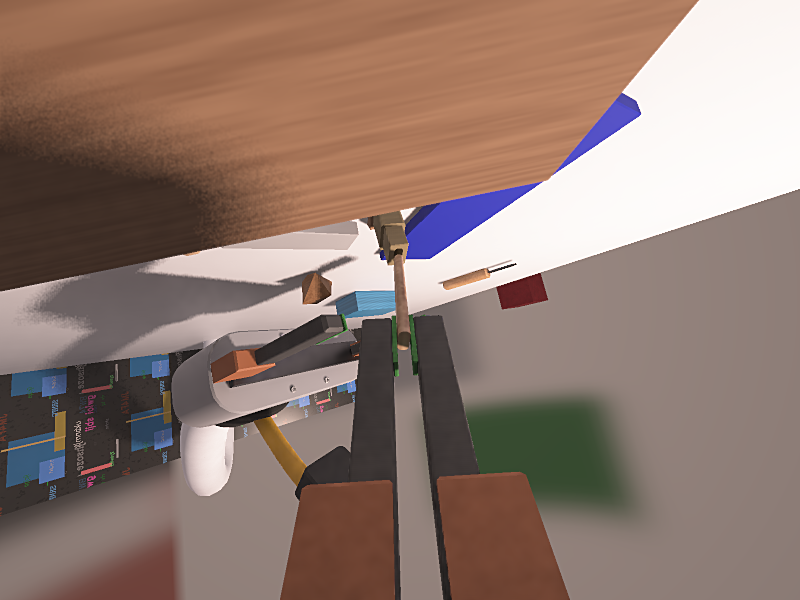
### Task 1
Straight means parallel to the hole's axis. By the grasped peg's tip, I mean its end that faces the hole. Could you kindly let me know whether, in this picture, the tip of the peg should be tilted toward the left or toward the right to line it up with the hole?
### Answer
The tip should be tilted toward the left.
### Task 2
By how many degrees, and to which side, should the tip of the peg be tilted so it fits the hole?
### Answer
7° to the left
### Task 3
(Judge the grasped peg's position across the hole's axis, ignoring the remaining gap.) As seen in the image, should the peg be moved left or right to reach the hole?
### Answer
Right
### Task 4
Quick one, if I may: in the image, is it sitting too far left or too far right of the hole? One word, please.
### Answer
left
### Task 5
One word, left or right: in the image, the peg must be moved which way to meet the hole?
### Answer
right
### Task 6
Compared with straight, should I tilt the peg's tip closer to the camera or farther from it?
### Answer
Closer to the camera.
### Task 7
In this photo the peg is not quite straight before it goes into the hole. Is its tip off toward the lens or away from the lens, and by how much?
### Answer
Away from the lens, 21°
